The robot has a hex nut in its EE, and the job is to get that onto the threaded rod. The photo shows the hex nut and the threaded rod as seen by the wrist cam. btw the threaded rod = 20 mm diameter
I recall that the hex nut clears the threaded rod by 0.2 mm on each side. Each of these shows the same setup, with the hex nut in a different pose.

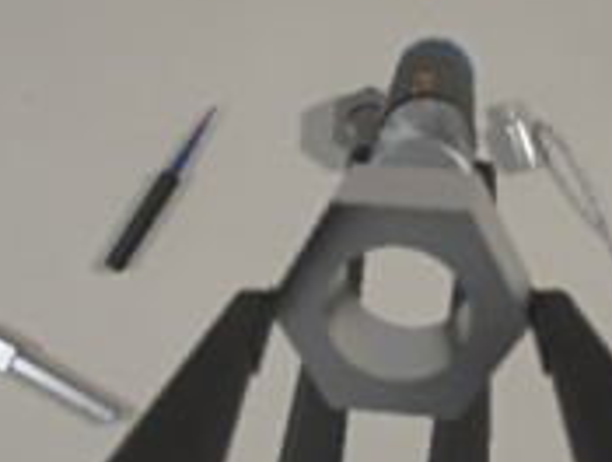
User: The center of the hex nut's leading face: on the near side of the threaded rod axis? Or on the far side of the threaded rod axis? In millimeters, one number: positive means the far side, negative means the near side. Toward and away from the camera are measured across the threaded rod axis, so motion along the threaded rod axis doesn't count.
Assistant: +4
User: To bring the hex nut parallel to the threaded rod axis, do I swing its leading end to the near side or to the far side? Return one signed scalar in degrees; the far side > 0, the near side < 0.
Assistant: +1
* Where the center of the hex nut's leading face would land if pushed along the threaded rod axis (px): (417, 214)

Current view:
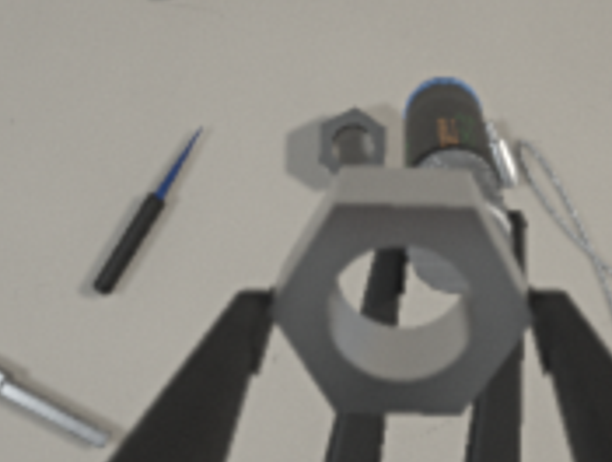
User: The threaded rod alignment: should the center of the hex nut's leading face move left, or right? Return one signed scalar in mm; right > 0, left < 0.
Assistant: +10
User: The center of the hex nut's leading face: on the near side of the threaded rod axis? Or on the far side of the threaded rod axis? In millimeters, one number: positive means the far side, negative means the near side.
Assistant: -8
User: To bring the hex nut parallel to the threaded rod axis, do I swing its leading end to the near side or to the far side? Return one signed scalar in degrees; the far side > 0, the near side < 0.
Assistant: -1
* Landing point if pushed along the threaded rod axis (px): (402, 210)

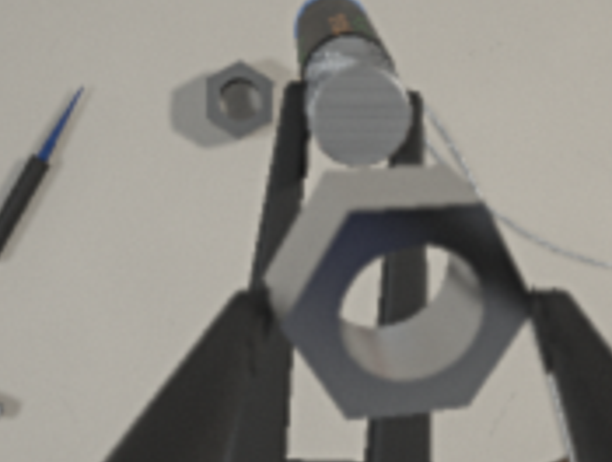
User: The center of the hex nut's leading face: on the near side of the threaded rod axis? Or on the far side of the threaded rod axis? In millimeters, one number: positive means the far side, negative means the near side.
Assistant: +12
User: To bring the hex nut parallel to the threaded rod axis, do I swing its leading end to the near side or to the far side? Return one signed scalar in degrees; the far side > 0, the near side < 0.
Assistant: +3
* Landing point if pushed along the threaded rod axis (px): (361, 183)
